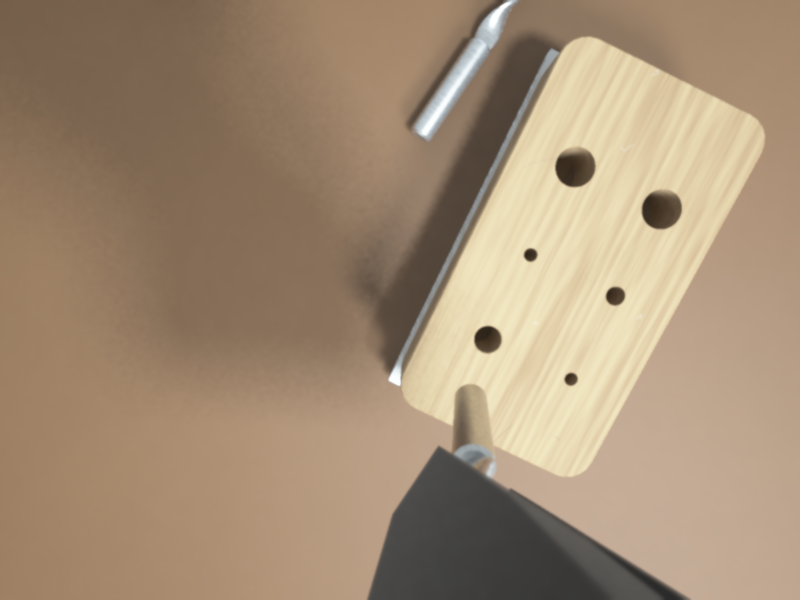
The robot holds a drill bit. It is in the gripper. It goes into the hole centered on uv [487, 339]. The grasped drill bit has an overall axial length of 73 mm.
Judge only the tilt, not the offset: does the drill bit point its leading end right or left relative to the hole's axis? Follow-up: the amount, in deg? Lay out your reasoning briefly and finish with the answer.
Leading end at (470, 398)
30 mm back along its center line: (473, 459)
If it were straight, that would be at (491, 453)
The difference has a component of 17.9 px left
At about 6.13 px/mm, that's 17.9 / 6.13 = 2.9 mm
Its back end leans asin(2.9 / 30) = 6° that way, so its leading end points right
So: 6° right

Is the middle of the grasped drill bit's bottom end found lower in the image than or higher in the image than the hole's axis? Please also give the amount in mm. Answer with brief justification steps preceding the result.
Leading end at (470, 398), hole at (487, 339)
Gap along the axis ≈ 29.1 mm
Pushed straight in, it lands at (458, 367)
Its miss has a component of 27.8 px toward the bottom of the picture
Scale that way ≈ 3.52 px/mm
Offset = 27.8 / 3.52 = 7.9 mm
So: 7.9 mm lower

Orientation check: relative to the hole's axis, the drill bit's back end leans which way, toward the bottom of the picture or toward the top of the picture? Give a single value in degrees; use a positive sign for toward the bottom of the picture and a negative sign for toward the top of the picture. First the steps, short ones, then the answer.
Leading end at (470, 398)
30 mm back along its center line: (473, 459)
If it were straight, that would be at (491, 453)
The difference has a component of 6.8 px toward the bottom of the picture
At about 5.86 px/mm, that's 6.8 / 5.86 = 1.2 mm
Its back end leans asin(1.2 / 30) = 2° that way, so its leading end points toward the top of the picture
So: 2

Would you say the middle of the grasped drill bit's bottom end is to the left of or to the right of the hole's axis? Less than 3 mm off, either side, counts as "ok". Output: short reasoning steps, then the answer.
Leading end at (470, 398), hole at (487, 339)
Gap along the axis ≈ 29.1 mm
Pushed straight in, it lands at (458, 367)
Its miss has a component of 28.6 px left
Scale that way ≈ 3.59 px/mm
Offset = 28.6 / 3.59 = 8.0 mm
So: Left

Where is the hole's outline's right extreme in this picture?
(501, 339)

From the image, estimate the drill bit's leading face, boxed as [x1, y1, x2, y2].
[457, 385, 483, 410]

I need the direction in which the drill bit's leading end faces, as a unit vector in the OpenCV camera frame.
[0.12, -0.14, 0.98]

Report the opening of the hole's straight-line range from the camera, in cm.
14.2 cm

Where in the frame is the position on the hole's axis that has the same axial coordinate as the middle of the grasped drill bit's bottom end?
(507, 363)
